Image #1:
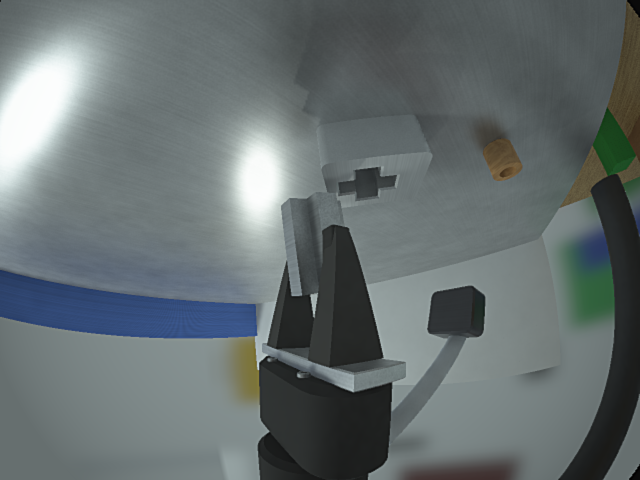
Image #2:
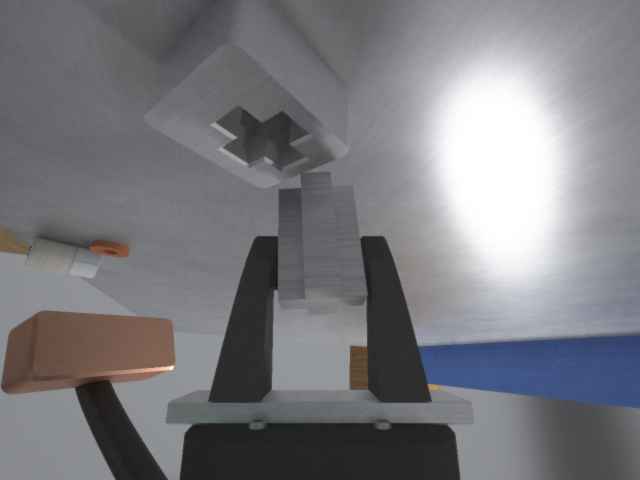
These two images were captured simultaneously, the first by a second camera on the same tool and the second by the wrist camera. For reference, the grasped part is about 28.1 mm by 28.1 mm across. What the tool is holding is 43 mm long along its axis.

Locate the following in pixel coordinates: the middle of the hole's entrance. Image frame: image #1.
[368, 185]
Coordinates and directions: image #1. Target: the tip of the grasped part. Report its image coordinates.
[311, 203]
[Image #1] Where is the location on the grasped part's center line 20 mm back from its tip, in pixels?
[316, 242]
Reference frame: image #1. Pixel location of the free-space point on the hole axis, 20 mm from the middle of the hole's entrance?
[375, 222]
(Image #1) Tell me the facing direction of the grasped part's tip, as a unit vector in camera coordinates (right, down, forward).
[-0.14, -0.98, 0.16]
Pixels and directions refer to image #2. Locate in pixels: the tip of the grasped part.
[315, 195]
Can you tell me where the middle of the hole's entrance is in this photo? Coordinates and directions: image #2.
[263, 143]
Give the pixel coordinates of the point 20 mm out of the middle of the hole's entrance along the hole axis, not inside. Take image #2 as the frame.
[255, 196]
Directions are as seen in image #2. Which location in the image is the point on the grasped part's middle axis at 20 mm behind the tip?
[318, 240]
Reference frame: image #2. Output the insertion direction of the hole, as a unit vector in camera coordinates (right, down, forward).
[0.05, -0.93, 0.36]
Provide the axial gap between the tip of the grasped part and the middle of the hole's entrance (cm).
0.56
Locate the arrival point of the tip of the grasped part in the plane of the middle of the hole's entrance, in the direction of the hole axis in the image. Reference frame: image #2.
[316, 183]
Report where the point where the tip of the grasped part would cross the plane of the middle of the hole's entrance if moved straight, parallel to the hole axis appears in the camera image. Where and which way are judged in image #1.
[310, 193]
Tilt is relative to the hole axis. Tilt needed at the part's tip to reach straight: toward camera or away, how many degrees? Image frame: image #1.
Away, 9°
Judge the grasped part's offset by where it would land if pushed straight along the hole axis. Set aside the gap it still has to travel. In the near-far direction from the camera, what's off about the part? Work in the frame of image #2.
It's too far from the camera.
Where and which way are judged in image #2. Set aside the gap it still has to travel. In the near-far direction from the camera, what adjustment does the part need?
Move it nearer the camera.
